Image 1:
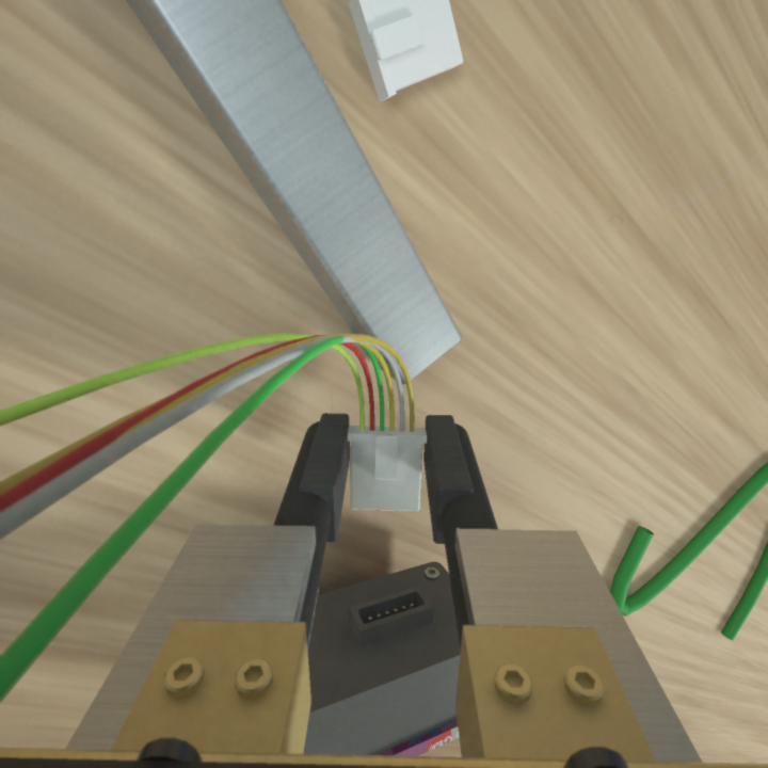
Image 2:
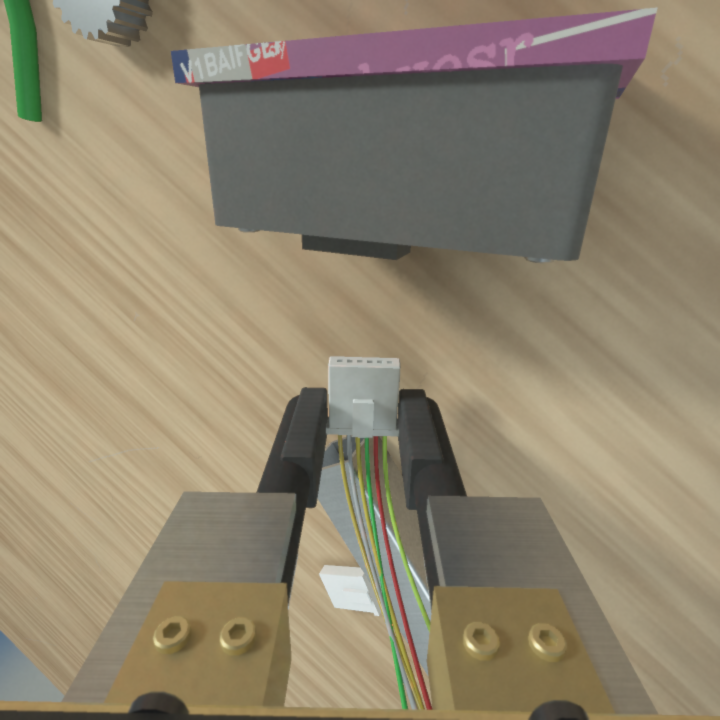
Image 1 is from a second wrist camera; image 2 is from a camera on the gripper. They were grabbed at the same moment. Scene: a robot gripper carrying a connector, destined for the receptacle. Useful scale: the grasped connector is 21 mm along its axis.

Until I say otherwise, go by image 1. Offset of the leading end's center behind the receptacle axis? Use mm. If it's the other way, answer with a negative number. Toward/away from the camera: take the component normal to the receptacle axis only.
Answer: 5

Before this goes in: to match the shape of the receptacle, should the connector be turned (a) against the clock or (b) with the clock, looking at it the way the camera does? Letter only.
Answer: a

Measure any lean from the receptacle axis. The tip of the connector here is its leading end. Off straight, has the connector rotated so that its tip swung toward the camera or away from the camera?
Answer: Toward the camera

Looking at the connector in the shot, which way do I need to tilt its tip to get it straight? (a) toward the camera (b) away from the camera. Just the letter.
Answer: b
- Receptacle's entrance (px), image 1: (391, 607)
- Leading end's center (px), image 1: (384, 505)
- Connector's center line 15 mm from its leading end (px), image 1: (386, 453)
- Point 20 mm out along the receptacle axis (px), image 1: (393, 546)
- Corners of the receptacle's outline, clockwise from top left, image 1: (356, 609), (417, 591), (425, 604), (363, 624)
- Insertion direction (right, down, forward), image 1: [-0.02, 0.94, 0.33]
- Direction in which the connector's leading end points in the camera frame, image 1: [-0.03, 0.96, 0.28]
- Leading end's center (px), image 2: (364, 361)
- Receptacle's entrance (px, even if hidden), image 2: (355, 250)
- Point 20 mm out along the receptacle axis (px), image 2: (354, 337)
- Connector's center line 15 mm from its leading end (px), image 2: (363, 410)
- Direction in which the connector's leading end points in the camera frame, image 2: [0.02, -0.88, -0.48]
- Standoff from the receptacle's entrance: 29 mm
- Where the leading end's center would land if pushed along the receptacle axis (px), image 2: (367, 246)
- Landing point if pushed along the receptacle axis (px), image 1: (382, 591)

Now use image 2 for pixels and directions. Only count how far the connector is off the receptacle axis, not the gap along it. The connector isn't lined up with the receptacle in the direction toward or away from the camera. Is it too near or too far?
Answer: Too far
